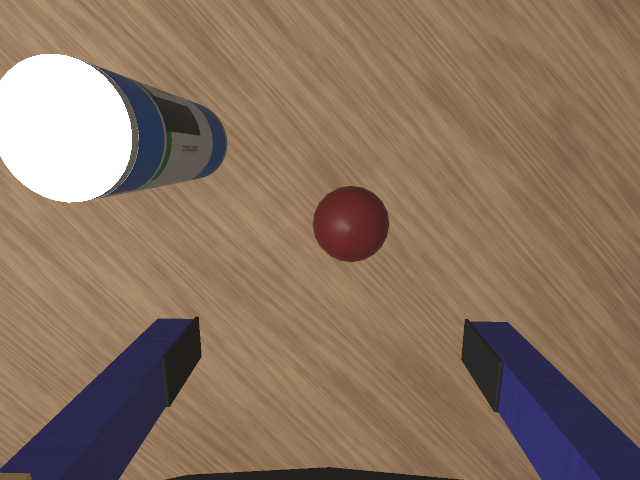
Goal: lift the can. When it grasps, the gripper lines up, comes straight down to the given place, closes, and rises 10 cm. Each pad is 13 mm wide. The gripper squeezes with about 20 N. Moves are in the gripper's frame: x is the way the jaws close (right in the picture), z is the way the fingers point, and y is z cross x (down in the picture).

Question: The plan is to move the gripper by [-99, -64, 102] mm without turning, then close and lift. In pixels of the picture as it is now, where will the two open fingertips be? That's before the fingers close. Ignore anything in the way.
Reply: [68, 130] and [212, 130]

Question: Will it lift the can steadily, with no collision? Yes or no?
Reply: Yes

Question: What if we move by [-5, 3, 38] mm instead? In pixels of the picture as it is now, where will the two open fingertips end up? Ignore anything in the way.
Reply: [220, 296] and [415, 298]

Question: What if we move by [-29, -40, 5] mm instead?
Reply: [94, 197] and [363, 197]
